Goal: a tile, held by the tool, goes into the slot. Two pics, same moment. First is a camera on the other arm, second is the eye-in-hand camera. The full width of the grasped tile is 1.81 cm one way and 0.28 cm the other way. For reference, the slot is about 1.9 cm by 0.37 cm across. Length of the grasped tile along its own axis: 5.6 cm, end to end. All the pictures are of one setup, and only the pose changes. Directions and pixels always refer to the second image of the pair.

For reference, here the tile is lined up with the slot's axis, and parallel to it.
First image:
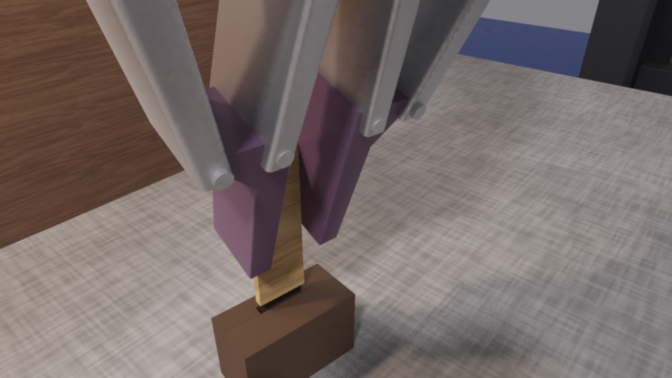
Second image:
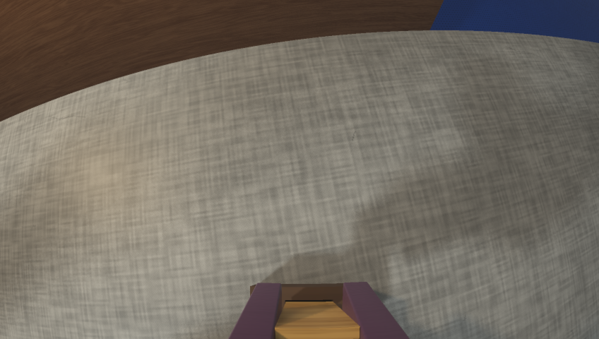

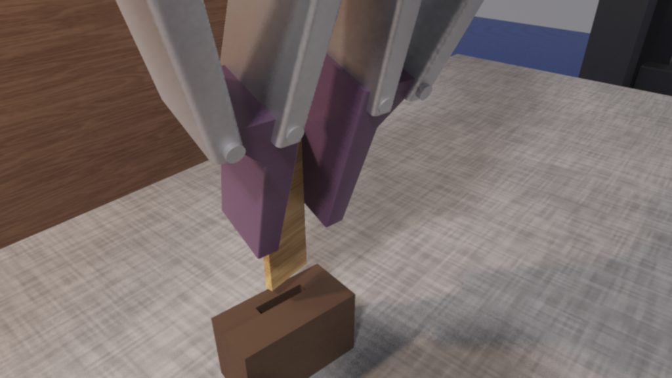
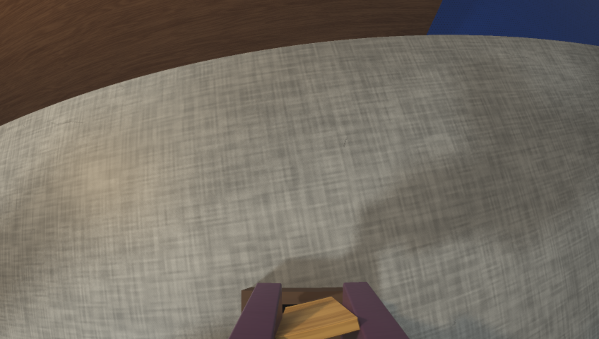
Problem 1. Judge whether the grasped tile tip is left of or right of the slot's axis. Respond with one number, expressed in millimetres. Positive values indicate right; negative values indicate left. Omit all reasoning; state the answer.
4.4
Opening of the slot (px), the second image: (298, 308)
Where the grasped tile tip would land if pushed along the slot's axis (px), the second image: (308, 303)

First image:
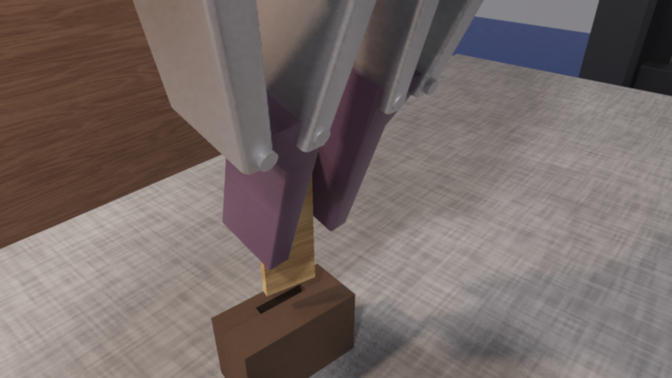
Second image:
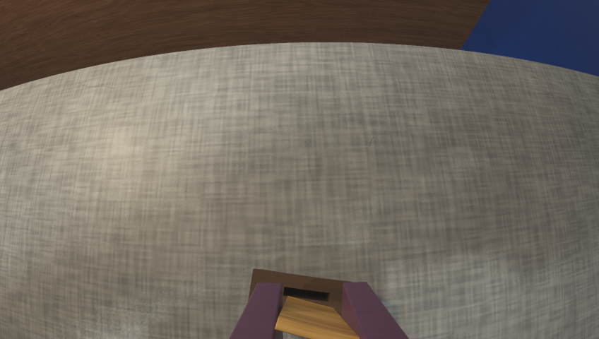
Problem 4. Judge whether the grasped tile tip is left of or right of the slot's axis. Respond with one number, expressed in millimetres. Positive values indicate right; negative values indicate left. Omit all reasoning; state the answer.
1.0
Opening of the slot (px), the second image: (306, 294)
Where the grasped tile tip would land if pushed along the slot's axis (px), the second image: (308, 303)

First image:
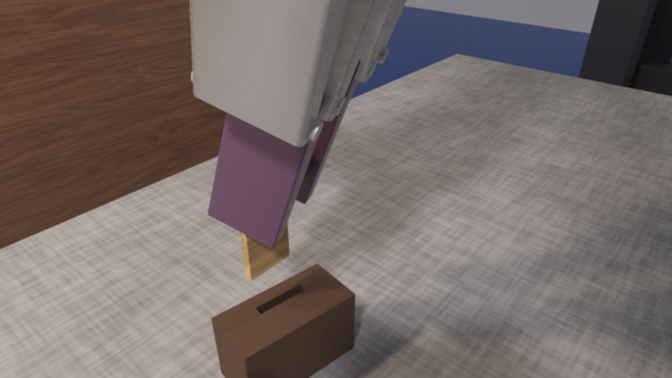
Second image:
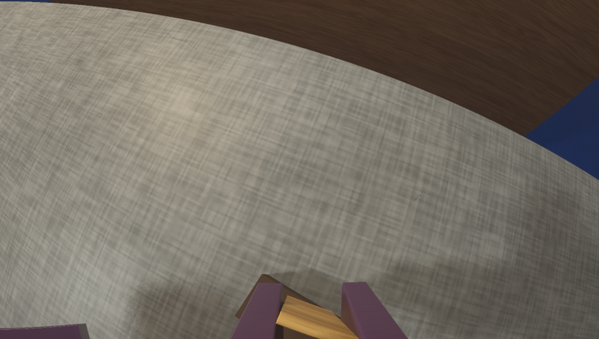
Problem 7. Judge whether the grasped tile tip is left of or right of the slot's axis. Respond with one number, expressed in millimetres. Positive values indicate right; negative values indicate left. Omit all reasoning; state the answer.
2.9
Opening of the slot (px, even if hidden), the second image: (300, 317)
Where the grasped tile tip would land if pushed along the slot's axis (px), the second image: (307, 304)
